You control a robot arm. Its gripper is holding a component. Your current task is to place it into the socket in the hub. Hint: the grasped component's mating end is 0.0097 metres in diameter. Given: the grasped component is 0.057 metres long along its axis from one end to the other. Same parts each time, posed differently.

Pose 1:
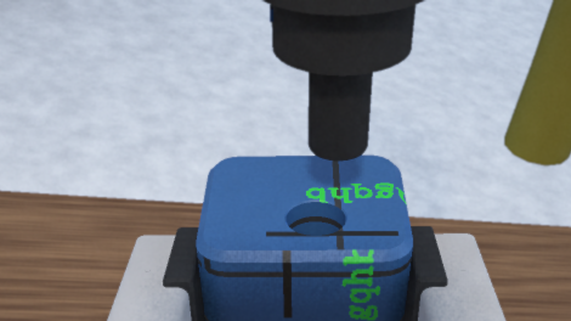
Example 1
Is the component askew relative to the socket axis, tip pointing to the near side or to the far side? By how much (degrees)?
0°
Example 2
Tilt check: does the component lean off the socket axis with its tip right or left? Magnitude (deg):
0°
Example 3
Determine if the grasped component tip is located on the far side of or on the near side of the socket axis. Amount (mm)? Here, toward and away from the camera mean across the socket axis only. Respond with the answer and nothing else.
3.8 mm to the far side
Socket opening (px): (315, 217)

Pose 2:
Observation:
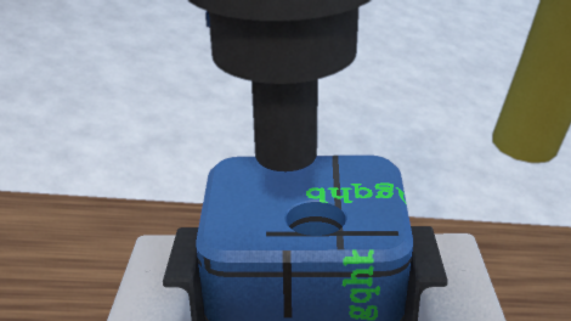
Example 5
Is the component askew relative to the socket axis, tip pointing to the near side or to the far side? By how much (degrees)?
0°
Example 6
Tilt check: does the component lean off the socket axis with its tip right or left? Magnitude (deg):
0°
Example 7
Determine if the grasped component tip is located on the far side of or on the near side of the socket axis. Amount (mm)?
2.2 mm to the near side
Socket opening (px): (315, 217)

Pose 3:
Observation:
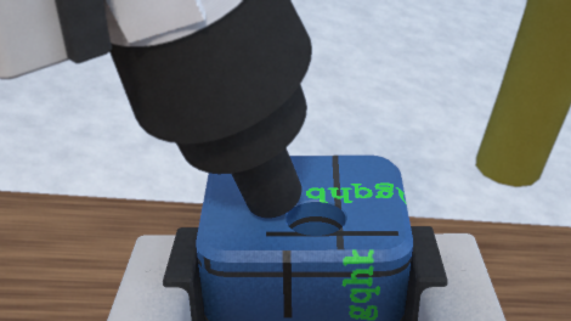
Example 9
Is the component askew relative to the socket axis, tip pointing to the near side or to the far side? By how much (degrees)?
13° to the far side
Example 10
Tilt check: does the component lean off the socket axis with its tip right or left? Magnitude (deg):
16° right
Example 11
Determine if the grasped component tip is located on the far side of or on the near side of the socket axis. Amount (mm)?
1.5 mm to the far side
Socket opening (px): (315, 217)

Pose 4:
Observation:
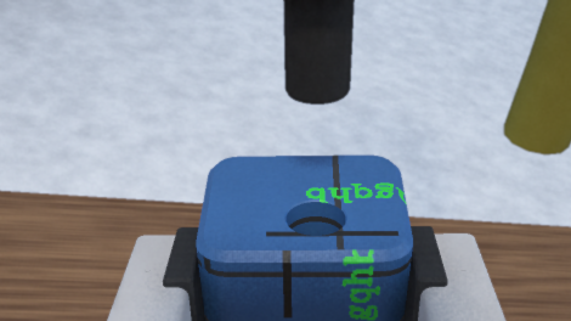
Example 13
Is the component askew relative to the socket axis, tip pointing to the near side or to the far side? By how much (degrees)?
0°
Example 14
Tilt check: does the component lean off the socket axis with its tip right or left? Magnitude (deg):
0°
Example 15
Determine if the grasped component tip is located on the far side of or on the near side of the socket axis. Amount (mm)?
0.0 mm
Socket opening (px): (315, 217)

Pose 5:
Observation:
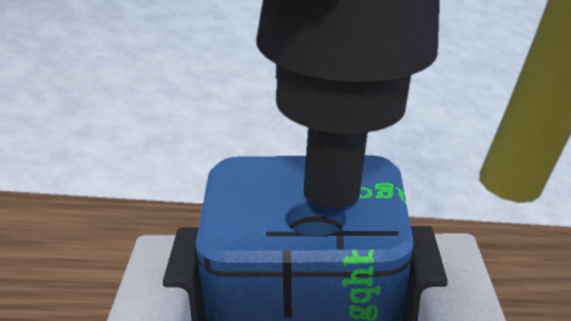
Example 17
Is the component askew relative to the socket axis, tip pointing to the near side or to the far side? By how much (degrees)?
1° to the near side
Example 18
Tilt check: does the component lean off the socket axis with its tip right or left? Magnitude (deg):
4° left
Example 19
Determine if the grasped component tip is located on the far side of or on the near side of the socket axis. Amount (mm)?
4.4 mm to the far side
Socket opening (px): (315, 217)

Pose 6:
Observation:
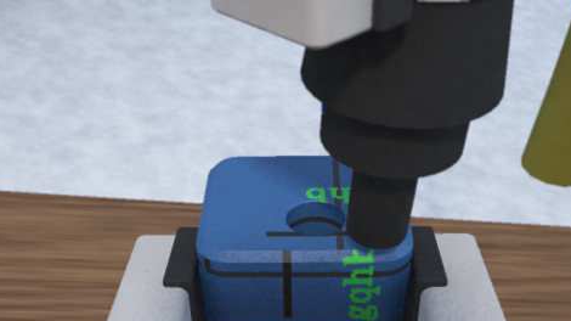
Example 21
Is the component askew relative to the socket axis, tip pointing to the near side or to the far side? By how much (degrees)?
2° to the far side
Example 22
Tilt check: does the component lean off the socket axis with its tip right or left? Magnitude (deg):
4° left
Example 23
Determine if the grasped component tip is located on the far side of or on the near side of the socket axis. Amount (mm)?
7.8 mm to the near side
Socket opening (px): (315, 217)

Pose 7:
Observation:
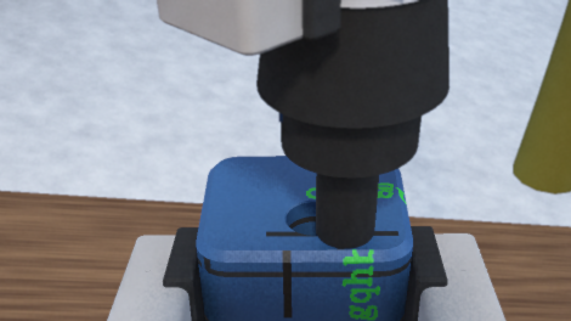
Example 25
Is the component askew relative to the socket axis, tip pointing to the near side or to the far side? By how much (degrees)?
0°
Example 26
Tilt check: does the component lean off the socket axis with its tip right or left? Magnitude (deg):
0°
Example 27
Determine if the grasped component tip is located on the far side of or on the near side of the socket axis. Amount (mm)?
4.3 mm to the near side
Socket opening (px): (315, 217)

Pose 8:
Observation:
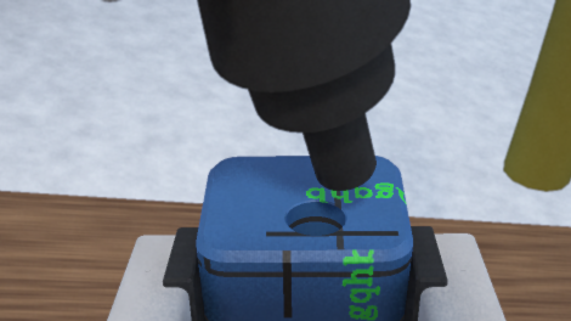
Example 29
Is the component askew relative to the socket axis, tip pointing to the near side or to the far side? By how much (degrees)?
11° to the far side
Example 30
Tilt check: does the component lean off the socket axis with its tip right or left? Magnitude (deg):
14° right
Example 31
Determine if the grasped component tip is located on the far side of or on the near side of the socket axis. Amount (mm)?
1.9 mm to the near side
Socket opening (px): (315, 217)
